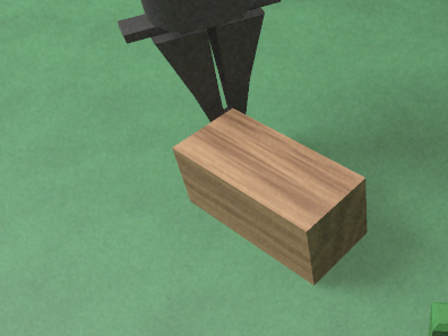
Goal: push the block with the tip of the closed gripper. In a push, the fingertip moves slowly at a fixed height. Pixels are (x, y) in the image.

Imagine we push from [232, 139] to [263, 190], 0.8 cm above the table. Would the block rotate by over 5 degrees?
No.
